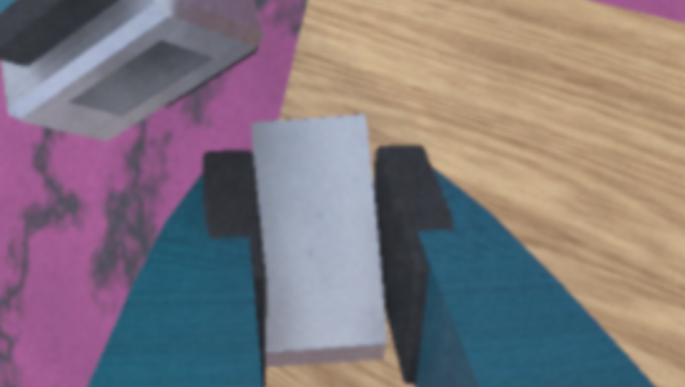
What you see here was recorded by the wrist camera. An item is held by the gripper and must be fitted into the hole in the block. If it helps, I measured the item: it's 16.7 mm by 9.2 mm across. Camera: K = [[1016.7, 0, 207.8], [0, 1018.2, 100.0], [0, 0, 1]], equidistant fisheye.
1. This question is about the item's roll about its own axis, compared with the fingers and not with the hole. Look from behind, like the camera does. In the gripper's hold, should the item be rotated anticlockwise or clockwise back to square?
It should be rotated clockwise by 6 degrees.

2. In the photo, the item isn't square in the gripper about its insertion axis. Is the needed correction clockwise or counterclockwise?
Clockwise

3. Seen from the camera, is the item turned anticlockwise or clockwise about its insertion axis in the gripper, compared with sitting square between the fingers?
Anticlockwise

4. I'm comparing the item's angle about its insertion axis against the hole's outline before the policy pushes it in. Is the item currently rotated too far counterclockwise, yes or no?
No.

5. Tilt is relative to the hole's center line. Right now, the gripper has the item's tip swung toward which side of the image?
Right

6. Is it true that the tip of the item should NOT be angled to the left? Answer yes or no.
no

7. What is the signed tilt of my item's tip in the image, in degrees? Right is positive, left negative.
10°

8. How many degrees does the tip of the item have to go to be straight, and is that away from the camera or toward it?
4°, toward the camera

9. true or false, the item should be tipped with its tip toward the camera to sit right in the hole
true

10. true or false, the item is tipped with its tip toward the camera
false

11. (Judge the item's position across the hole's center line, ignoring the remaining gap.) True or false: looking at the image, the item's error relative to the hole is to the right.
True

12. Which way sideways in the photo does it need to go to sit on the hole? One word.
left

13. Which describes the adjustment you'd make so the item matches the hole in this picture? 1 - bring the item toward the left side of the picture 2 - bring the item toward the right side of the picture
1

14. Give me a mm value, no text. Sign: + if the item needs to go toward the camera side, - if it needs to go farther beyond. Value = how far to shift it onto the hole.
25.8
